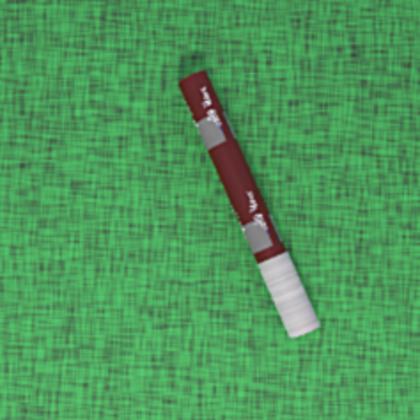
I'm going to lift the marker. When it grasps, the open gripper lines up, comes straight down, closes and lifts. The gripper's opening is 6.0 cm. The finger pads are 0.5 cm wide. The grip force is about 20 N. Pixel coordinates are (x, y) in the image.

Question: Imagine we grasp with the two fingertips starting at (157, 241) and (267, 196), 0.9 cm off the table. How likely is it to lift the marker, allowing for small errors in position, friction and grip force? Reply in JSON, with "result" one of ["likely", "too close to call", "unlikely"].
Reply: {"result": "too close to call"}
